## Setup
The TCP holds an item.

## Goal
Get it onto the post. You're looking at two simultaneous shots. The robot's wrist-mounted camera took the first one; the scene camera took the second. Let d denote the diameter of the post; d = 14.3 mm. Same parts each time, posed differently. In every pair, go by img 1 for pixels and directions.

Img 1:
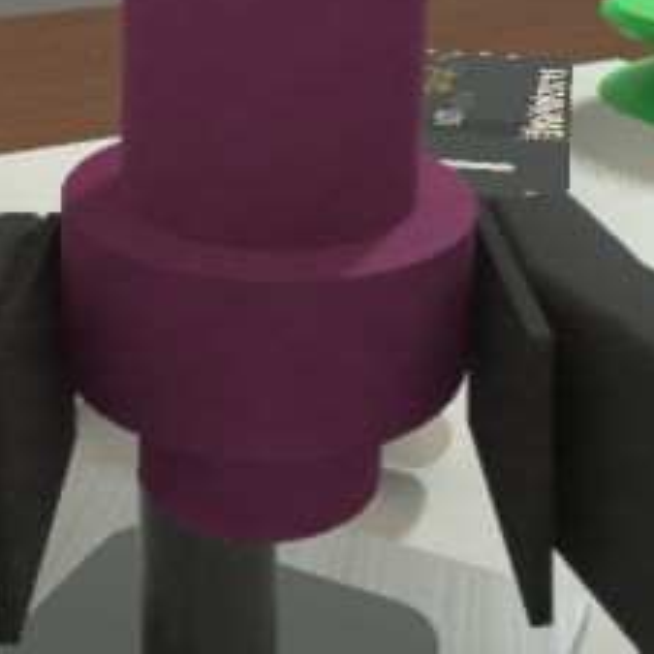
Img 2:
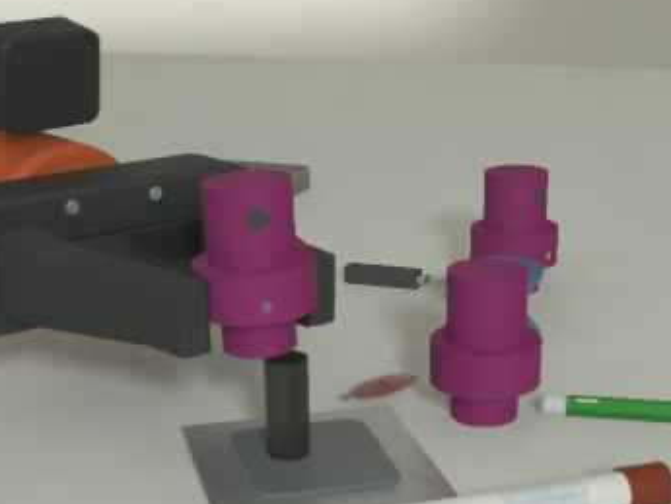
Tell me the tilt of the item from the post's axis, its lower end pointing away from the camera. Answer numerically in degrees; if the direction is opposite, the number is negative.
2
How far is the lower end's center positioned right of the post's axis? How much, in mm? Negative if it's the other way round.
5
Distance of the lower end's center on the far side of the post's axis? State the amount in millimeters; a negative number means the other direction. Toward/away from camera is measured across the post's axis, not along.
-6
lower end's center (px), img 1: (259, 466)

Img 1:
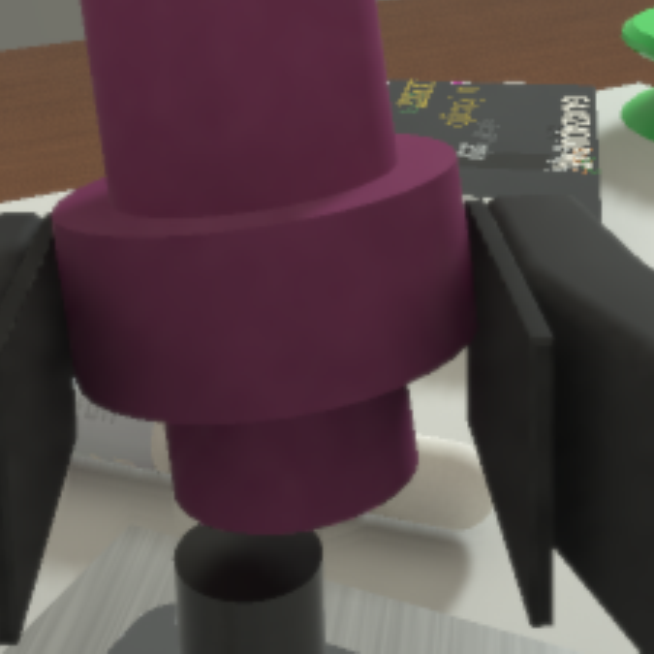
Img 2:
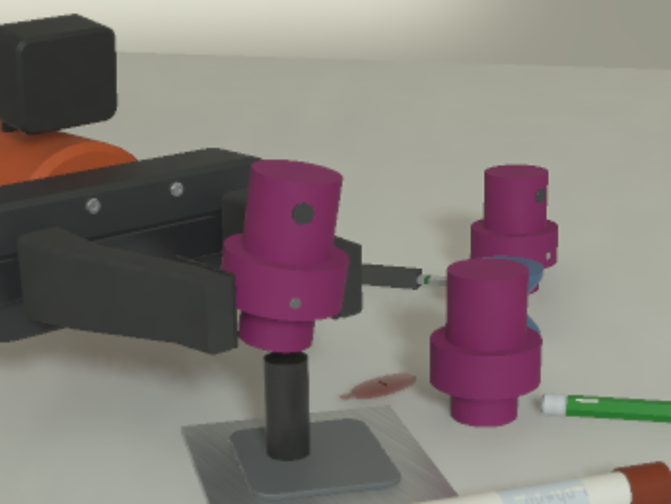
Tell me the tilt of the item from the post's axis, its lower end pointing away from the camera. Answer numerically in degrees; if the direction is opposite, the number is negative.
-7
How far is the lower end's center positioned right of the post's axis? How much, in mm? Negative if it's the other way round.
5
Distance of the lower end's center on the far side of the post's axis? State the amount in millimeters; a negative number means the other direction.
1
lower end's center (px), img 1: (296, 473)

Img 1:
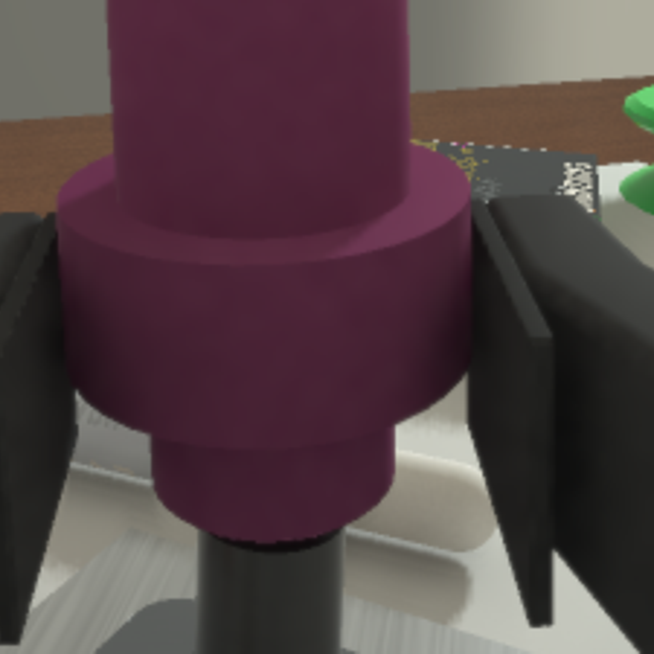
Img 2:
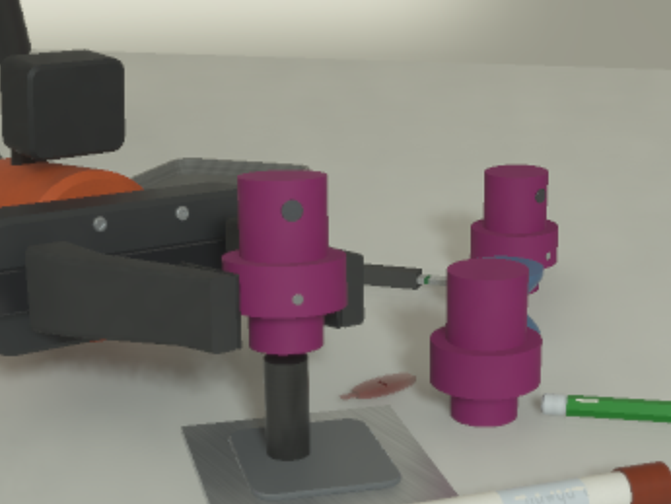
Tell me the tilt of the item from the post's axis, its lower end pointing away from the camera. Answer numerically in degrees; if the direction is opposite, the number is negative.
4
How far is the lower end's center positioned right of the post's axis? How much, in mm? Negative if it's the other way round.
0
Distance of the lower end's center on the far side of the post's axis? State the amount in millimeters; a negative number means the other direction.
1
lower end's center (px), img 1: (273, 469)

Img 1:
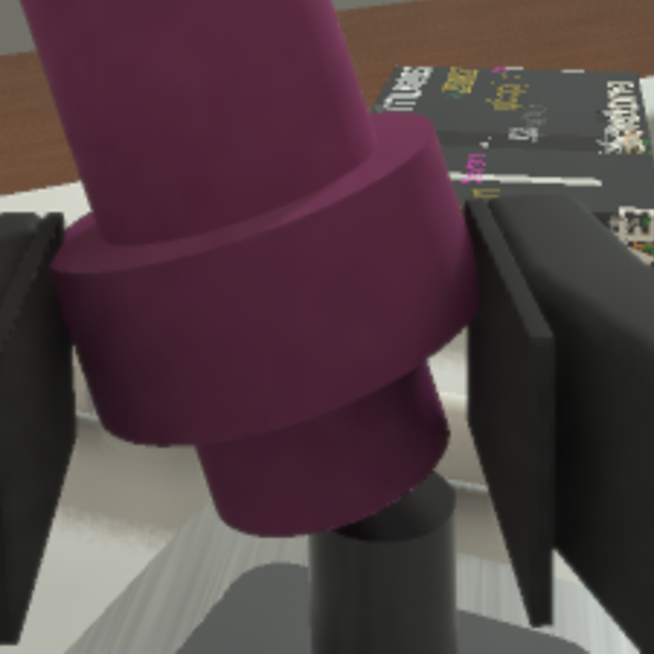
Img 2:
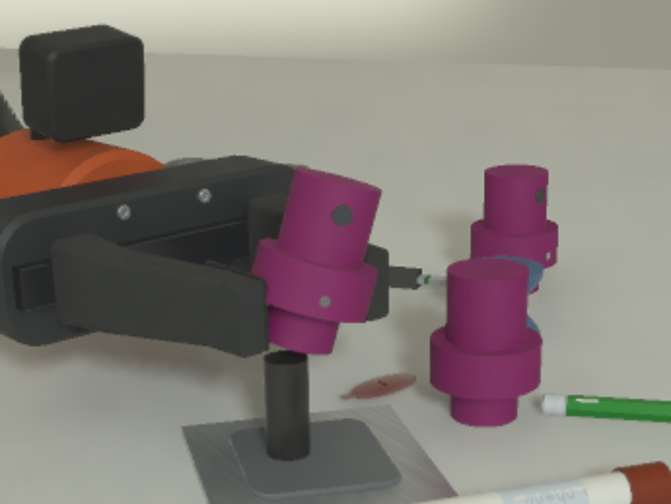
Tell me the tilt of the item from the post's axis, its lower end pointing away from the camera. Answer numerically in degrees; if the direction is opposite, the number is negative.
-4
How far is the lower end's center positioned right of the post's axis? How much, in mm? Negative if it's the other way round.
-4
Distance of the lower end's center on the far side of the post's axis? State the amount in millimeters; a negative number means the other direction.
0
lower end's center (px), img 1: (333, 466)

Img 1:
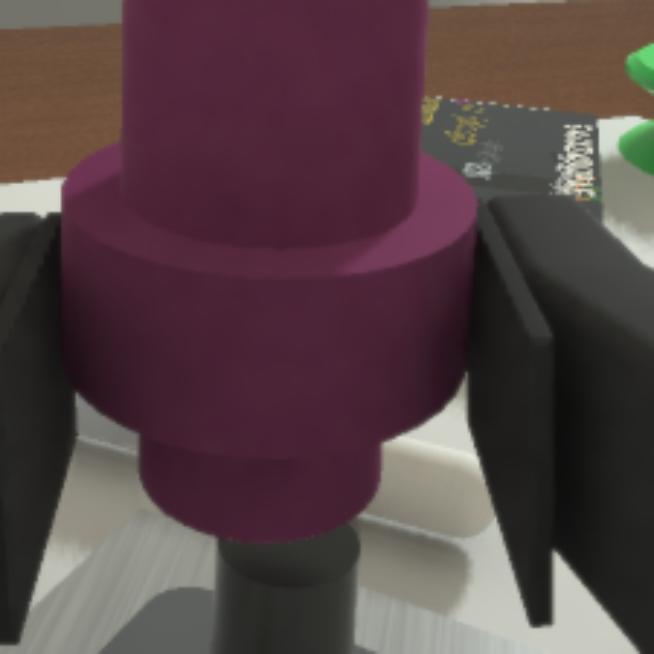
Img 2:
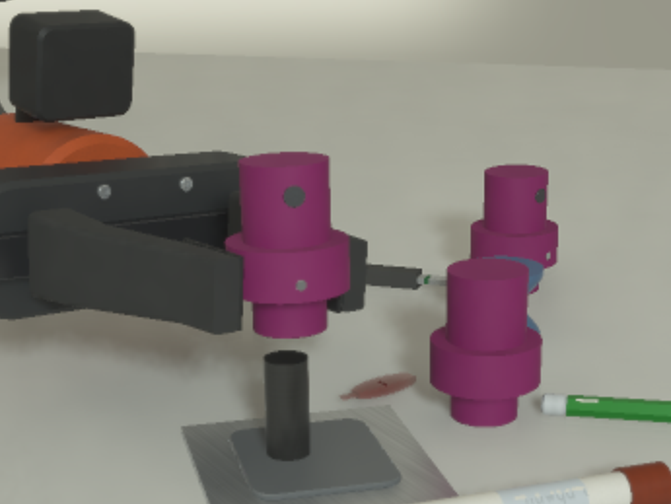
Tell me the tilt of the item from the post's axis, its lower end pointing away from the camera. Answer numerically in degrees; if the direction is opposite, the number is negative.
2
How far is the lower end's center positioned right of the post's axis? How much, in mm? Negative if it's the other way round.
-3
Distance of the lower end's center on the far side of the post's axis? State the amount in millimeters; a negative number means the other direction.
-1
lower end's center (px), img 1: (259, 467)
